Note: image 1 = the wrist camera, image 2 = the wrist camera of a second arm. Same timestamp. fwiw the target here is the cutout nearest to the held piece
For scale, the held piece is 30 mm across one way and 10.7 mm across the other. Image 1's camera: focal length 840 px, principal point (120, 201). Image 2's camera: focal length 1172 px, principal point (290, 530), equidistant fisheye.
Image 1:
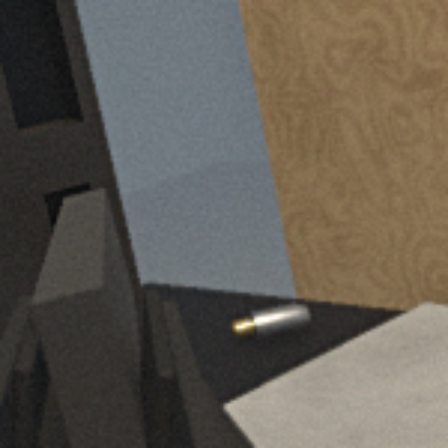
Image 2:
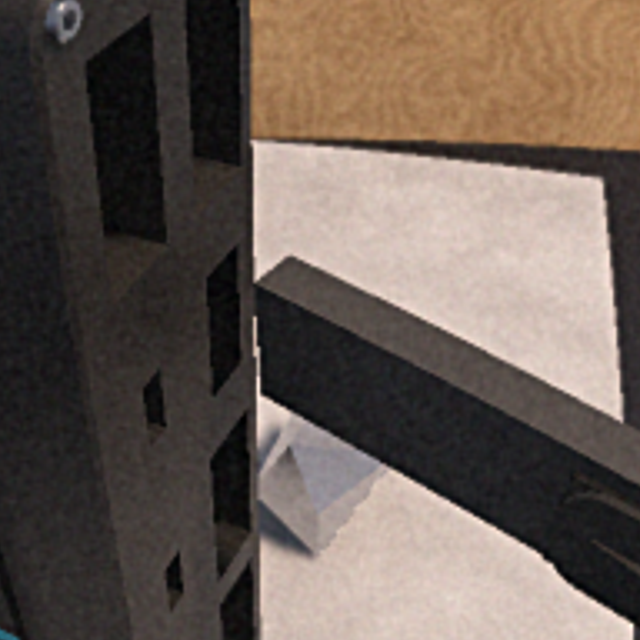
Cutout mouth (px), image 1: (80, 245)
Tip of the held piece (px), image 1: (99, 248)
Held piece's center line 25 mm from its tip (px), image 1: (98, 272)
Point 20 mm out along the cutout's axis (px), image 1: (94, 259)
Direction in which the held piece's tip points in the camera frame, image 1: [-0.01, -0.17, 0.99]
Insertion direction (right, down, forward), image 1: [-0.22, -0.13, 0.97]
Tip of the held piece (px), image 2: (274, 326)
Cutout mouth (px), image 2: (224, 322)
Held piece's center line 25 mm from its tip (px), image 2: (377, 380)
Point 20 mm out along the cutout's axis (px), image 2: (315, 353)
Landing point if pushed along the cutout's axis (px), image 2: (233, 312)
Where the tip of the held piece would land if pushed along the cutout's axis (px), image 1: (92, 242)

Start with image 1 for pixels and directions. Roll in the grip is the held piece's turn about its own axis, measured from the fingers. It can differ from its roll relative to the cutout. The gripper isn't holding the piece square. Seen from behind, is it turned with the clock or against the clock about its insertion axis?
It's turned against the clock.

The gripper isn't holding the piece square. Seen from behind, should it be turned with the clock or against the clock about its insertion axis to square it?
It should be turned with the clock.

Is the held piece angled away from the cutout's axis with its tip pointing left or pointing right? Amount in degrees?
12 degrees right

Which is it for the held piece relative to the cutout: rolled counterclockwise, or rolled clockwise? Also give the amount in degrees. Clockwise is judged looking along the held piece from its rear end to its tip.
2 degrees counterclockwise

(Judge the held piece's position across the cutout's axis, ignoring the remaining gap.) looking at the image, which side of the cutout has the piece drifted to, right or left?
right

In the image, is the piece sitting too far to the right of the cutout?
Yes

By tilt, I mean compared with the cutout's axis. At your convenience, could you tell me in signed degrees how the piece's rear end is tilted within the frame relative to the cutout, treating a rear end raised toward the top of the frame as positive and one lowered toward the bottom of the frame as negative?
-2°

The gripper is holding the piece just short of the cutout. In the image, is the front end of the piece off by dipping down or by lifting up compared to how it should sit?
up
